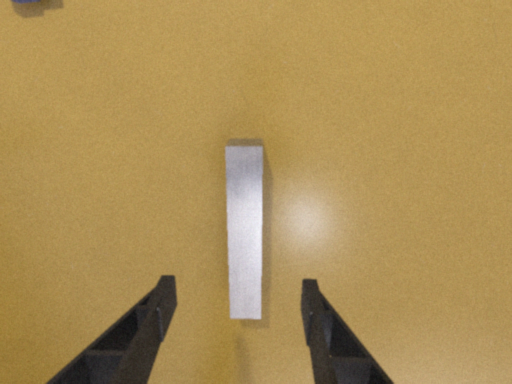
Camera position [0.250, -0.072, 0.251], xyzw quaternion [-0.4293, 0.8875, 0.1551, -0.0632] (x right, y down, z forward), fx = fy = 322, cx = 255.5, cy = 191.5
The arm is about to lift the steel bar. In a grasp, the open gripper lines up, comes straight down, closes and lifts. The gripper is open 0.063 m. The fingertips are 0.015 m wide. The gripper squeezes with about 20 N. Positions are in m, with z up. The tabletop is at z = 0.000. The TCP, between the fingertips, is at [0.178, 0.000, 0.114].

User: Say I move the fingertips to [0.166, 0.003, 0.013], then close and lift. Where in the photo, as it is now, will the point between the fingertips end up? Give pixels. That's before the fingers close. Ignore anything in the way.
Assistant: [254, 226]

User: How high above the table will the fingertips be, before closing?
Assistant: 0.013 m

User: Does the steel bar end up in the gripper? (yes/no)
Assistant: yes
